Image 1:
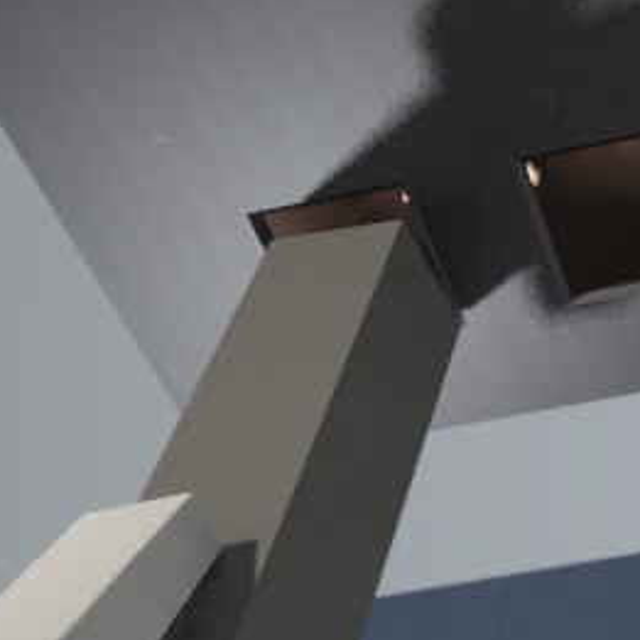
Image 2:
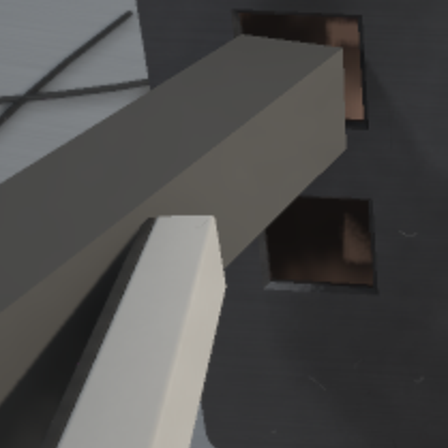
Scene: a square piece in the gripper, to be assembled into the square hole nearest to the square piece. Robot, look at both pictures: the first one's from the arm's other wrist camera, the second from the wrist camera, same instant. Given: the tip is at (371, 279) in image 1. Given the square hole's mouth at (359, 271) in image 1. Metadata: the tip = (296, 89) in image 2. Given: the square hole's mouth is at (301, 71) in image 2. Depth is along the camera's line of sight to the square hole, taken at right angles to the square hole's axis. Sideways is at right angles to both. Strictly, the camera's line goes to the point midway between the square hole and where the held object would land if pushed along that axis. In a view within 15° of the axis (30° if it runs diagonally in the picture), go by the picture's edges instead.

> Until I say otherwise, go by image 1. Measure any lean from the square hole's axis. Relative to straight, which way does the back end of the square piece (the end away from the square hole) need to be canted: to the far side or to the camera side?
Camera side
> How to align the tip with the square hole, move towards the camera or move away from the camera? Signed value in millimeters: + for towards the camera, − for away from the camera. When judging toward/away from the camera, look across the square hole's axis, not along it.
-1.3
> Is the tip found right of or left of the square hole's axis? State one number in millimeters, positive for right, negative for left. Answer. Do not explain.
1.5
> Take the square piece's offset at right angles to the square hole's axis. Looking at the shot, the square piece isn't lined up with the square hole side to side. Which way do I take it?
Left
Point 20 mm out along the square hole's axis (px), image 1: (306, 361)
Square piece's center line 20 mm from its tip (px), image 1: (320, 403)
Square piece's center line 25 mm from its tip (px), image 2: (203, 163)
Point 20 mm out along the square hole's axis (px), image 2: (260, 140)
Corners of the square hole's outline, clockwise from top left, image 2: (237, 15), (356, 20), (362, 125), (249, 119)
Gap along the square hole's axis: 2.2 mm
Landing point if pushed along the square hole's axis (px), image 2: (300, 82)
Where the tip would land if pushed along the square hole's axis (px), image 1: (376, 270)
